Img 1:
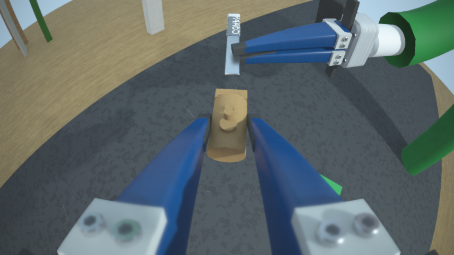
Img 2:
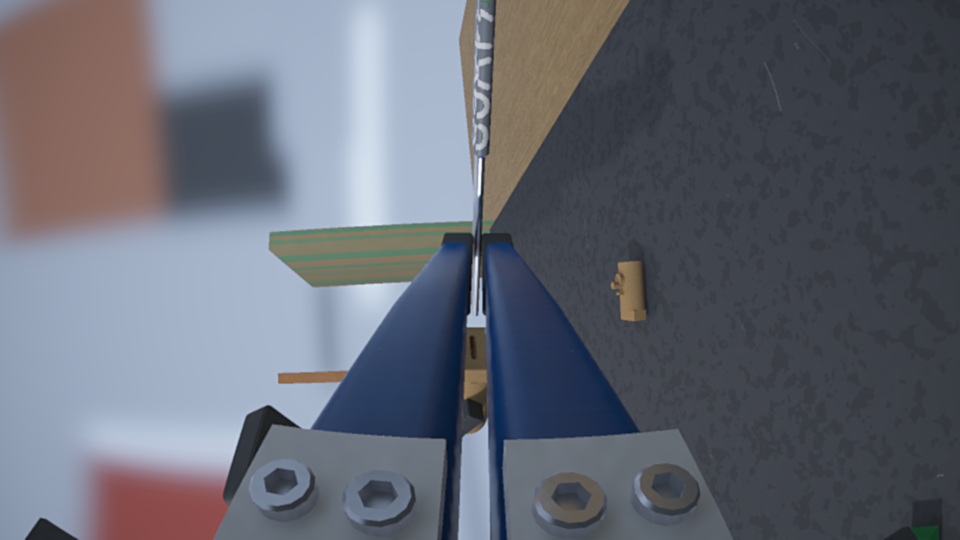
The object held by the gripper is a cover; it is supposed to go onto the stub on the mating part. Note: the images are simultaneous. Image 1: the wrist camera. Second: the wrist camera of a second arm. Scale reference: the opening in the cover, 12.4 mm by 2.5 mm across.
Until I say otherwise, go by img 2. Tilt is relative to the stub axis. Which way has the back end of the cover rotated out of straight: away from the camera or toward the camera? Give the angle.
Away from the camera, 1.8°

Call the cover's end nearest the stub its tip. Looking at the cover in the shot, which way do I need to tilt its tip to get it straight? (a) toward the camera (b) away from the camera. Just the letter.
b

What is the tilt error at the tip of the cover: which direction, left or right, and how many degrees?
Right, 2.8°

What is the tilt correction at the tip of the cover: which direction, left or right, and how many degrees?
Left, 2.8°
